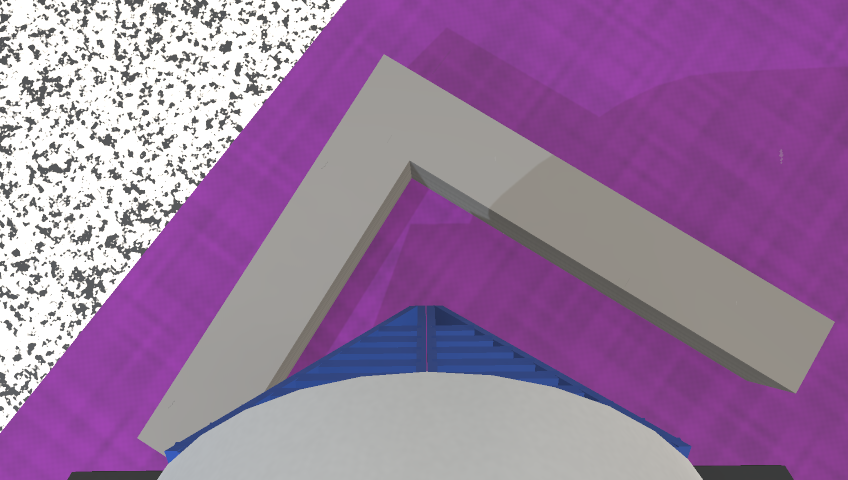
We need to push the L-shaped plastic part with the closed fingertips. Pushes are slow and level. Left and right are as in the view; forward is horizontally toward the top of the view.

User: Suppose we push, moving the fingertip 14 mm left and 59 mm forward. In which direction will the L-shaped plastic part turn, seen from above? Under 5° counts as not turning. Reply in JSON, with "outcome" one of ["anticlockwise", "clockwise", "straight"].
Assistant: {"outcome": "clockwise"}

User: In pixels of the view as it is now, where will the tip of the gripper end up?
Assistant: [360, 41]

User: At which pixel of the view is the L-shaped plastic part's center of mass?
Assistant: [454, 254]

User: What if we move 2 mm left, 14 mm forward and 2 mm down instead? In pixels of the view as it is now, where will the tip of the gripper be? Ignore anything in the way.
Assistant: [416, 249]

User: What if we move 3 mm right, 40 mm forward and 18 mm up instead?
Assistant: [445, 97]
